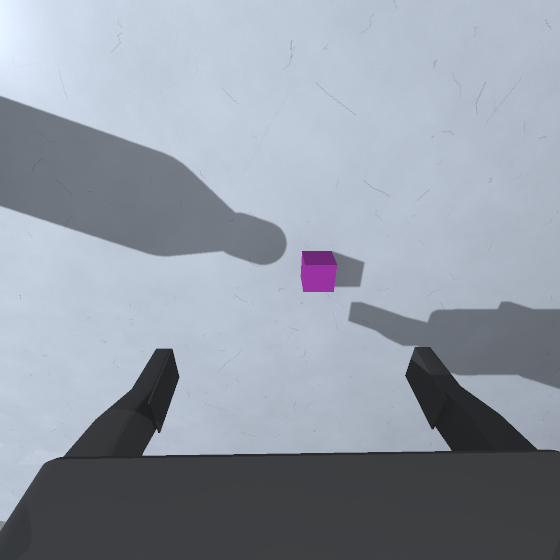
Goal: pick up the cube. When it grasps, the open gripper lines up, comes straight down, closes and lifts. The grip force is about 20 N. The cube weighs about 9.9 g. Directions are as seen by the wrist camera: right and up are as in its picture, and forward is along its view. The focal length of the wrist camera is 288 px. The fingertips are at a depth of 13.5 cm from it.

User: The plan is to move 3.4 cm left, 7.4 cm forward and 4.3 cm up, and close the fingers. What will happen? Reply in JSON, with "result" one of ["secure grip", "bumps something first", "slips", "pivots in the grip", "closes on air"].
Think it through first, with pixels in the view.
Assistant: Open fingertips: (165, 273) and (317, 273)
Their height above the table: 1.3 cm
Way in: a finger hits the cube at (320, 268).
Answer: {"result": "bumps something first"}

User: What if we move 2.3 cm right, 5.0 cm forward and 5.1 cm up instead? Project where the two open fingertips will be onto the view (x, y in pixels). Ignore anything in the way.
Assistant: (240, 261) and (409, 261)

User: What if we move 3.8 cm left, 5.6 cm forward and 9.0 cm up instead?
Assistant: (148, 201) and (314, 203)

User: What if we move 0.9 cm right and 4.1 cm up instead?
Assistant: (195, 274) and (428, 274)

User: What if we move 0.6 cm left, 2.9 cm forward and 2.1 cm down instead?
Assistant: (184, 385) and (376, 383)
